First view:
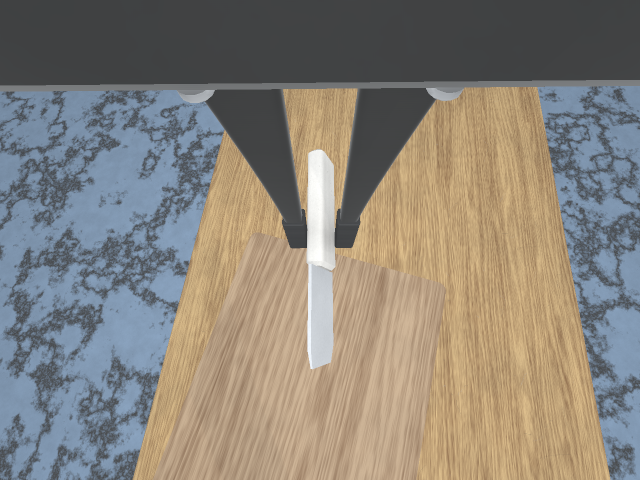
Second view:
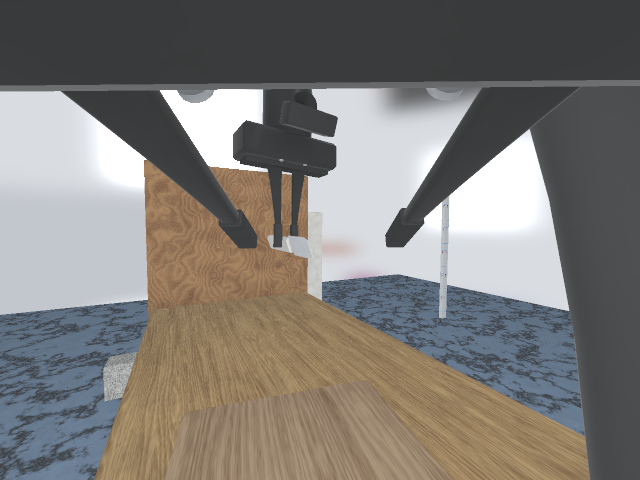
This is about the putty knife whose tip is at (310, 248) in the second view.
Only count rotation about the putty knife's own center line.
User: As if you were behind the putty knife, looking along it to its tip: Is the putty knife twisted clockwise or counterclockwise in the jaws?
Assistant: Clockwise
